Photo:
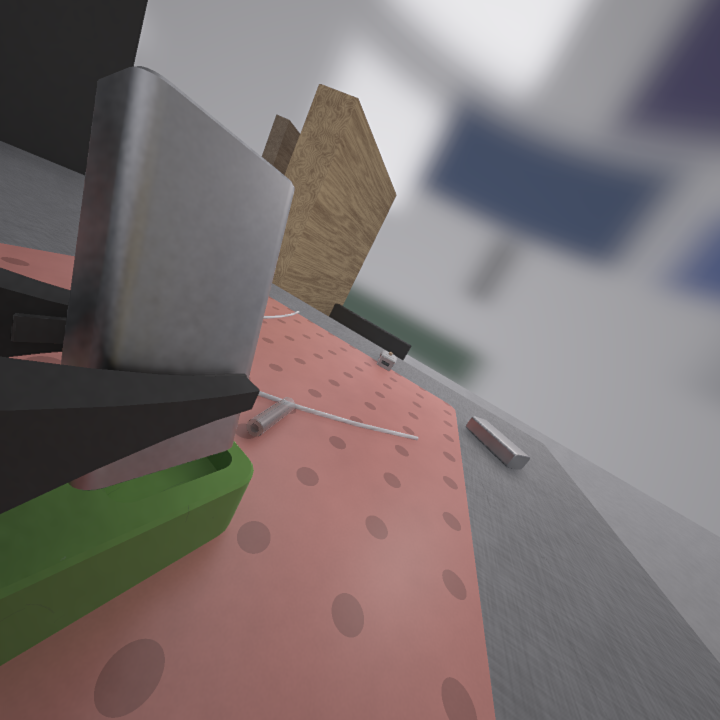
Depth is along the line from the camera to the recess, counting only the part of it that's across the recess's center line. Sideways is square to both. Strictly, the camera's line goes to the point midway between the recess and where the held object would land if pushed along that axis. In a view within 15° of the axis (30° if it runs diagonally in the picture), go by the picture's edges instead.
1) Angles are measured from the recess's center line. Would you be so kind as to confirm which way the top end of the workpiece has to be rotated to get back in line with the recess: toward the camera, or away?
Toward
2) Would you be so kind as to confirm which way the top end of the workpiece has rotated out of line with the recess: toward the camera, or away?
Away
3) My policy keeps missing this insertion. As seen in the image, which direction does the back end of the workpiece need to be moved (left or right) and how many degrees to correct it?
Right, 7 degrees
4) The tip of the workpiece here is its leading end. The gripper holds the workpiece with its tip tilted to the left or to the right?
The tip is tilted to the right.
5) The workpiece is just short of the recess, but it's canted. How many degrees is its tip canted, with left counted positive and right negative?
-7°
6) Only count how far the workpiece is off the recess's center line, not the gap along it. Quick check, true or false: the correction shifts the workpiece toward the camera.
False
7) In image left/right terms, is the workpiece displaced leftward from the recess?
Yes
